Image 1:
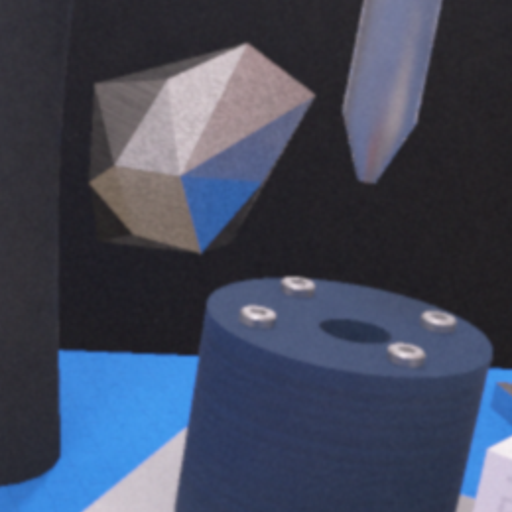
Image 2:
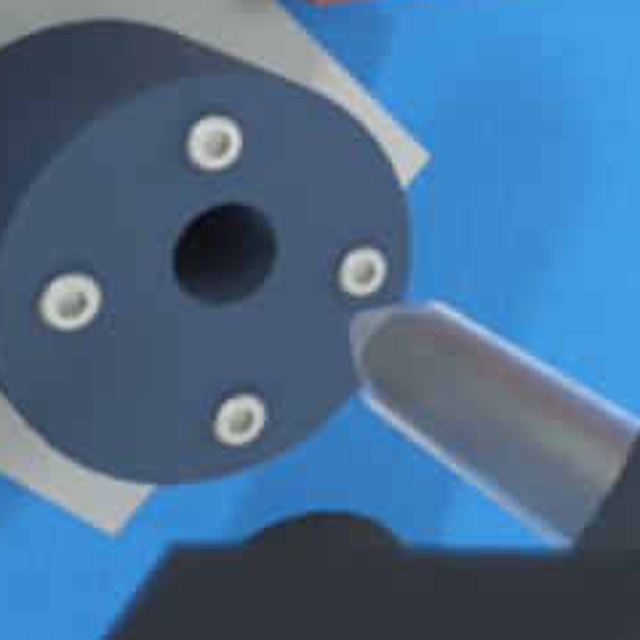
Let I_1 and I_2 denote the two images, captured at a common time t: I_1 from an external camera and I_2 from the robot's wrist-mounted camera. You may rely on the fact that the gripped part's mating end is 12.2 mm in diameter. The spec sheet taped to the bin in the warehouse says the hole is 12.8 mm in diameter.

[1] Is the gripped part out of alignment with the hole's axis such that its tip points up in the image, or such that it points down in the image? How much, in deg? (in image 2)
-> 0.0°

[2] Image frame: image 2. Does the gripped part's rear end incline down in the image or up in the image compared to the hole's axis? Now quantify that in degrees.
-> 0.0°

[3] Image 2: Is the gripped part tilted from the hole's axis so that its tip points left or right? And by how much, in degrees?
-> 0.6° right

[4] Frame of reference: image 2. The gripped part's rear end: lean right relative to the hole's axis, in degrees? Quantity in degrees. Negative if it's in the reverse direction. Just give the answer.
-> -0.6

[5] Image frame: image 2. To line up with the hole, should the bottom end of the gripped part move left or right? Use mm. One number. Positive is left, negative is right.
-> 3.2

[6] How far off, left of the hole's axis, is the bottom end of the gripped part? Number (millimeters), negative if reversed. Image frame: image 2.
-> -3.2

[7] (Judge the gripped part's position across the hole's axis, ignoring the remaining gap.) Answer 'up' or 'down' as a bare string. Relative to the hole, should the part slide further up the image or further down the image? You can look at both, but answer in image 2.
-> up

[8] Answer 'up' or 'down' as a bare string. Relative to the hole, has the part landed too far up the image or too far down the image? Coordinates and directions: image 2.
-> down

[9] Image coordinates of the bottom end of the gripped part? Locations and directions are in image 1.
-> [366, 180]

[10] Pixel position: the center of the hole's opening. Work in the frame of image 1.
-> [355, 331]

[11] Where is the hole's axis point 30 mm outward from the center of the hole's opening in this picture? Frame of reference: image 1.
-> [388, 165]

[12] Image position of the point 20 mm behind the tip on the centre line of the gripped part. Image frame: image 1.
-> [390, 63]

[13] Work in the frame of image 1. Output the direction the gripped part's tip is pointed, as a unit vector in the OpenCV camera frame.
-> [-0.12, 0.92, 0.36]

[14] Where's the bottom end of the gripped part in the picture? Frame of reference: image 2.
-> [362, 325]

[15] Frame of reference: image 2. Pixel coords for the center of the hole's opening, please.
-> [226, 254]

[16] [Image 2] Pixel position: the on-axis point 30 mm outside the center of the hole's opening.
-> [346, 334]

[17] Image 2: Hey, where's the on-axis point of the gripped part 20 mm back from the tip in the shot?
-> [461, 391]

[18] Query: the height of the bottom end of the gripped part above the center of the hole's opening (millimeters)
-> 27.2

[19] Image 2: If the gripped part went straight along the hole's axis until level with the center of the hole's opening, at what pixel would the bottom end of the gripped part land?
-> [252, 254]

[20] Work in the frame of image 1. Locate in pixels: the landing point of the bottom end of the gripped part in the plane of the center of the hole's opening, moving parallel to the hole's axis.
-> [337, 330]

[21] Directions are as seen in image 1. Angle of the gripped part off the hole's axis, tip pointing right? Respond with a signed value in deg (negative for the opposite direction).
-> -0.5
